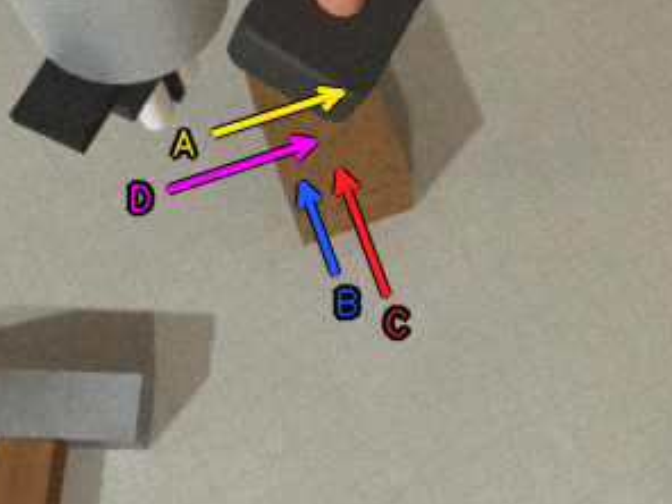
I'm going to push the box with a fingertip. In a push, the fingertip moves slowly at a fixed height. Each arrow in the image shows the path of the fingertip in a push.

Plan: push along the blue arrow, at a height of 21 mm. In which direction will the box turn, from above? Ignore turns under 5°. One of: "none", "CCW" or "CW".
CW
